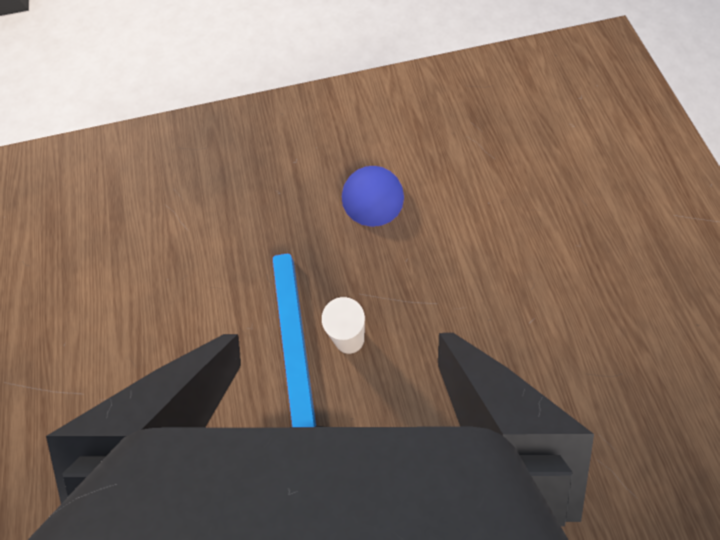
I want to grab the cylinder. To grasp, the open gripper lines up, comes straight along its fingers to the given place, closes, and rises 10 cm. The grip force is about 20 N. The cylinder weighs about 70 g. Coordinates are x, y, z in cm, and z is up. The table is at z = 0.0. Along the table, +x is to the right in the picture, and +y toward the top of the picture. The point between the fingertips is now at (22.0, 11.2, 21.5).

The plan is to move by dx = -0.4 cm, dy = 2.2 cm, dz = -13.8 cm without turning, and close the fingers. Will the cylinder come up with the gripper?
Yes.

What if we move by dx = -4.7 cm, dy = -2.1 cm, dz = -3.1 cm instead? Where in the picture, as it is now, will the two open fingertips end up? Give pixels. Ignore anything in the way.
(158, 401) and (329, 400)

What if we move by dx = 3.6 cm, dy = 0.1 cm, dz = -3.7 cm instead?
(335, 355) and (496, 354)

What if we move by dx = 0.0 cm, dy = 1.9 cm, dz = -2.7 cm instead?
(260, 316) and (425, 314)

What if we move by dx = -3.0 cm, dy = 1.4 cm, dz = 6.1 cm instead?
(58, 275) and (363, 272)
